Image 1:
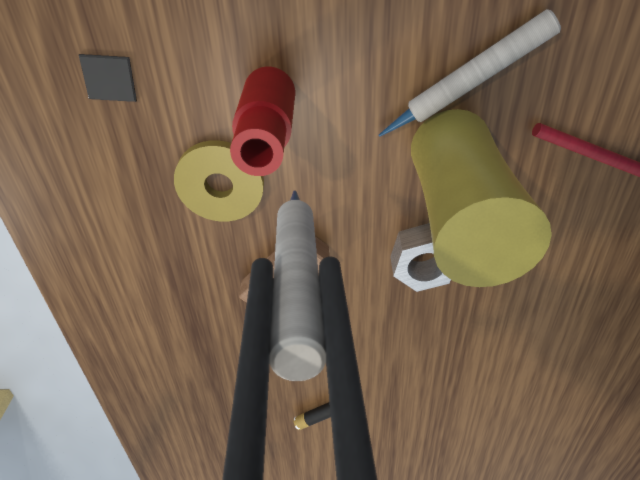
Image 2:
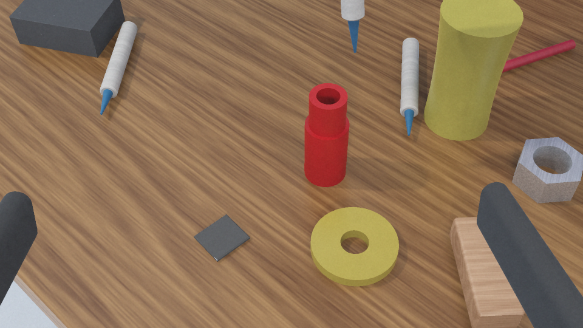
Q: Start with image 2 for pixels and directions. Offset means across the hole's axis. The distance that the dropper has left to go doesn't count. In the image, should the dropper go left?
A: Yes
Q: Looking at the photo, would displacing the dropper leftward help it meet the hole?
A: Yes
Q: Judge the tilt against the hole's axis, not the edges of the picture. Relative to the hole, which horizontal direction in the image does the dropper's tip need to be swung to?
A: Left
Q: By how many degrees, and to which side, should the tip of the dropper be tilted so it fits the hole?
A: 6° to the left
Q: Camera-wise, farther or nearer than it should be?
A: Farther
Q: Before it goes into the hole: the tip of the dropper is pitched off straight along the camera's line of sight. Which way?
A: Toward the lens
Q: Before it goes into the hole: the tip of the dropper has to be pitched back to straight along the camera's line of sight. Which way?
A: Away from the lens
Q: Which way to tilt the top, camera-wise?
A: Toward the camera.
